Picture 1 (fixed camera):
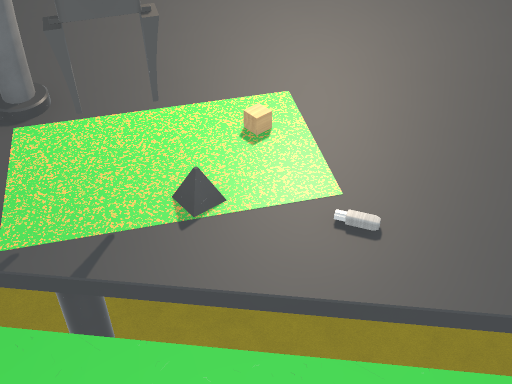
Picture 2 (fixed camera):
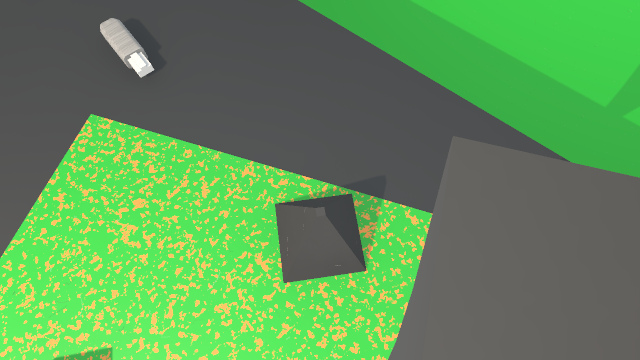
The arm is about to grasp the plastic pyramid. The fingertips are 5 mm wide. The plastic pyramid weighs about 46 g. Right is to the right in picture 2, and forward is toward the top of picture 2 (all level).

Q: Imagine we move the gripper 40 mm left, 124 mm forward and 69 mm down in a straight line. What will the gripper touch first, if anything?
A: Nothing
